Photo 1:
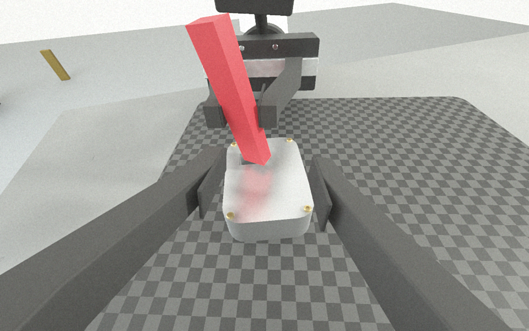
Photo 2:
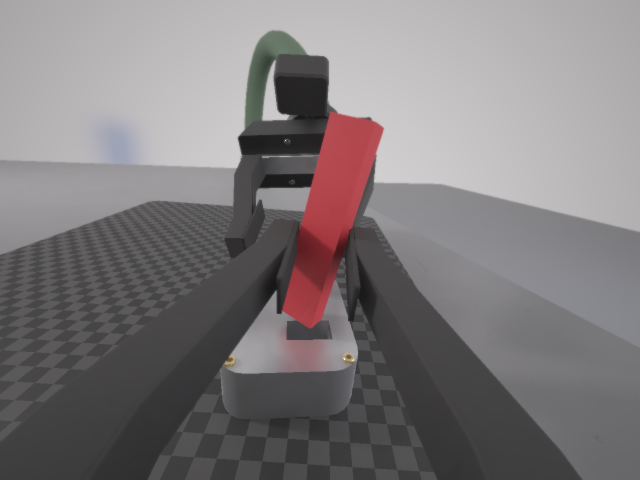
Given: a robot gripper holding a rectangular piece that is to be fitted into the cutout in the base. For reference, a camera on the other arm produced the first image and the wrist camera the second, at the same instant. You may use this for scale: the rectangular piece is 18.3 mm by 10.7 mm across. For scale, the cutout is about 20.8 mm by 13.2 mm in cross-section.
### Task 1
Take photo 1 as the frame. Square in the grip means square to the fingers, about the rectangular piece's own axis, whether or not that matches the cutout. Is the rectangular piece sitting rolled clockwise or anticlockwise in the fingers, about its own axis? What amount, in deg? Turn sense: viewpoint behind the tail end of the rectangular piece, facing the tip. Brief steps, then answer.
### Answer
Across its tip, its midline runs from (253, 162) to (261, 152)
Square in the fingers, that would run from (256, 163) to (258, 152)
So it's rolled about 28° clockwise
Answer: Clockwise, 28 deg
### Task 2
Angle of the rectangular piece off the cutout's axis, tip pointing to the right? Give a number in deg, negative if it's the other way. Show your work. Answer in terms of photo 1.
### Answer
Tip at (257, 157)
50 mm back along its center line: (235, 97)
If it were straight, that would be at (252, 94)
The difference has a component of 17.0 px to the left
At about 1.74 px/mm, that's 17.0 / 1.74 = 9.8 mm
Its tail end leans asin(9.8 / 50) = 11° that way, so its tip points to the right
Answer: 11
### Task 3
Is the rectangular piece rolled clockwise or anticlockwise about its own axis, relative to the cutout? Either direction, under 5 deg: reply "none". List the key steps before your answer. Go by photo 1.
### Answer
Across its tip, its midline runs from (253, 162) to (261, 152)
Matched to the cutout, that would run from (258, 162) to (257, 152)
So it's rolled about 36° clockwise
Answer: Clockwise
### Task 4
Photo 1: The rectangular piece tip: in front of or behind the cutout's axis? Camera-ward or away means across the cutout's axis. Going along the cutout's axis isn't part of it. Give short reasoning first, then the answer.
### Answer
Photo 1: tip at (257, 157), cutout at (252, 158)
Photo 2: tip at (300, 314), cutout at (308, 329)
Let g be the gap along the axis, d the offset away from photo 1's camera, and s the offset to the right in photo 1
s ≈ 3.8 mm
In photo 1 it looks 0.0 mm out along the axis: 0.73 g + 0.68 d - 0.01 s = 0.0
In photo 2 it looks 6.9 mm out along the axis: 0.76 g - 0.64 d - 0.09 s = 6.9
Solving: g = 5.0 mm, d = -5.3 mm
Answer: In front
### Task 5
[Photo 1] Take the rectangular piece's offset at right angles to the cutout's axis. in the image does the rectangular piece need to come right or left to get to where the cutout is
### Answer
left
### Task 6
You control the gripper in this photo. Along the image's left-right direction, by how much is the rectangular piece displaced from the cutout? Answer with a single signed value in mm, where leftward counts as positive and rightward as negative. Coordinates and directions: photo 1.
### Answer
-3.8 mm
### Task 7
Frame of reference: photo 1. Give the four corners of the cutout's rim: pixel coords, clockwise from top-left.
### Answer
(239, 153), (265, 151), (266, 163), (239, 165)
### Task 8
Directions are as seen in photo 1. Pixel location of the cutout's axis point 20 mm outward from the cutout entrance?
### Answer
(250, 137)
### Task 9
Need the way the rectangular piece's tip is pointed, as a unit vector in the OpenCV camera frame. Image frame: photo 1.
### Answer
[0.23, 0.67, 0.71]
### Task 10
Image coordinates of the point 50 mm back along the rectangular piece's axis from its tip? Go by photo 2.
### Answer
(329, 216)
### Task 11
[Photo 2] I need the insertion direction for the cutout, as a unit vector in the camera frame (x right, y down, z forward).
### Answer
[-0.07, 0.93, 0.36]
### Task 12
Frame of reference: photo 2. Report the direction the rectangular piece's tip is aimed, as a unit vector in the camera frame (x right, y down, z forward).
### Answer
[-0.26, 0.91, 0.32]
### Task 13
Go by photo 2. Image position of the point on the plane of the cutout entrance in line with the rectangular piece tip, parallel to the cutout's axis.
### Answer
(300, 322)
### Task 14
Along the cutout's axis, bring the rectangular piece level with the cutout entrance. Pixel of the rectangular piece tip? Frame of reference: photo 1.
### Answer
(258, 162)
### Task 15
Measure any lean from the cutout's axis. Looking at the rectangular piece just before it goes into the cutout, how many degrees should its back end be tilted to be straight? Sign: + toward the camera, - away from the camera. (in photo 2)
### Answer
+2°
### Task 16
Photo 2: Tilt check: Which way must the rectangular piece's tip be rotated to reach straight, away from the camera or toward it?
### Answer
The tip must be rotated 2° away from the camera.
